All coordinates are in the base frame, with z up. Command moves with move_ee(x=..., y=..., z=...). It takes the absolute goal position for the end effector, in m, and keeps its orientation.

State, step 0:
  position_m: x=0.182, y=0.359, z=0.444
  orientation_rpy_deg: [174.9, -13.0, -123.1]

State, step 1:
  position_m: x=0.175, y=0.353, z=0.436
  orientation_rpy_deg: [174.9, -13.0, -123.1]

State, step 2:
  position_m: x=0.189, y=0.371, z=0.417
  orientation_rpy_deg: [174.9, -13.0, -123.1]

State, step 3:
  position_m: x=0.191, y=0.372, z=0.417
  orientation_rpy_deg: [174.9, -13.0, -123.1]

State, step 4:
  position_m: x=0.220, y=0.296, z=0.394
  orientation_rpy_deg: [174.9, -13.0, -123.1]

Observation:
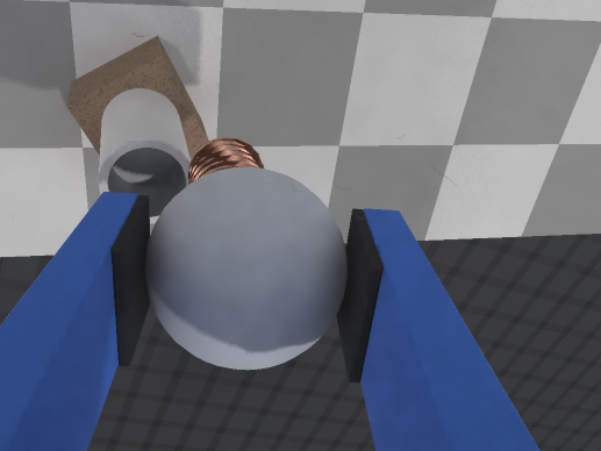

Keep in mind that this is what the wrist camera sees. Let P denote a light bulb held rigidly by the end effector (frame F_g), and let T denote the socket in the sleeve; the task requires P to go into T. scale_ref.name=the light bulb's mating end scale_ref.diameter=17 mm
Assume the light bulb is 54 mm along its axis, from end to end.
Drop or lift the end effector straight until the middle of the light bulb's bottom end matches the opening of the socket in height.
move_ee(x=0.220, y=0.296, z=0.386)

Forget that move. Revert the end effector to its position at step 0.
move_ee(x=0.182, y=0.359, z=0.444)
